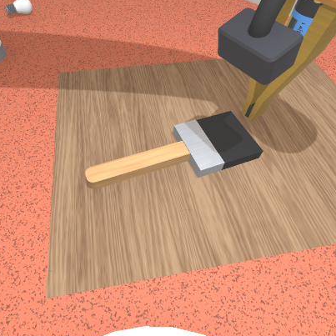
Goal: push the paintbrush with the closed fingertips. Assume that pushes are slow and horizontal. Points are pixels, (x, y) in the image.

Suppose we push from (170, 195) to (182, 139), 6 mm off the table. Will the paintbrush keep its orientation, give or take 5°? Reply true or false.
false
